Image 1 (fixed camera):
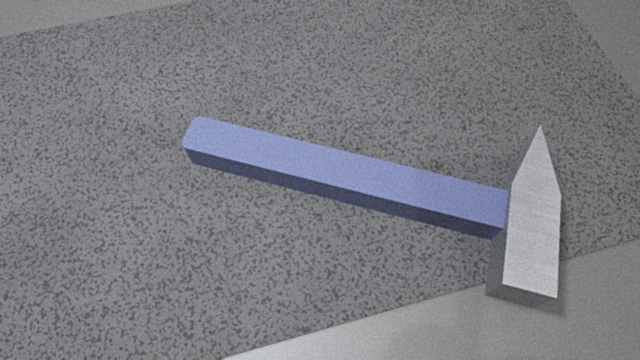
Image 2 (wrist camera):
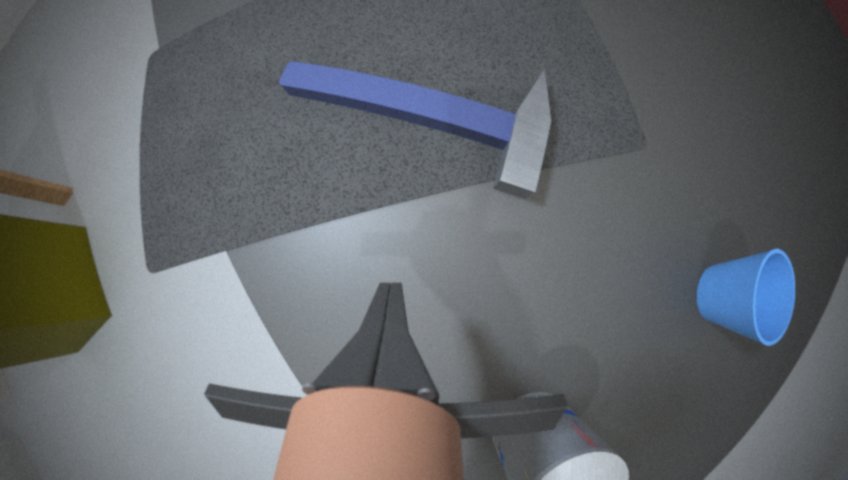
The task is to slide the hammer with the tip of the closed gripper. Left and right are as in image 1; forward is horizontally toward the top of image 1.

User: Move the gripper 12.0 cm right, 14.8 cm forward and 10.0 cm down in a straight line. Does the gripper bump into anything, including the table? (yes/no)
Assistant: yes
